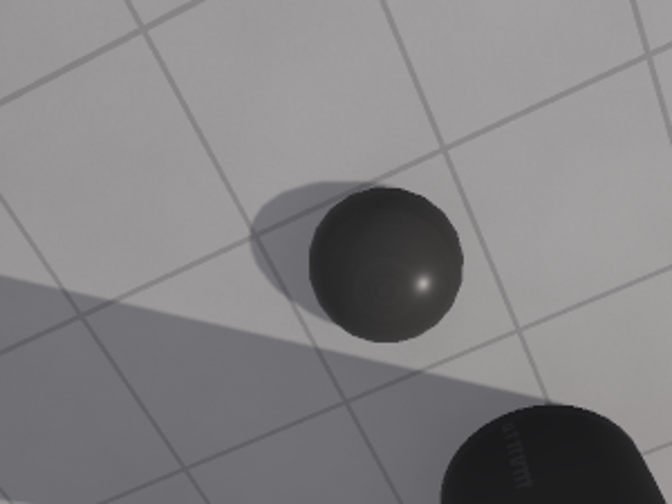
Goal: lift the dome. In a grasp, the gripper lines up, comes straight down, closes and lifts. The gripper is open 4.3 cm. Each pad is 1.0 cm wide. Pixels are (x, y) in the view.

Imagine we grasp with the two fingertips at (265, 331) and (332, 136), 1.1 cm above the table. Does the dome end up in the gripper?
No
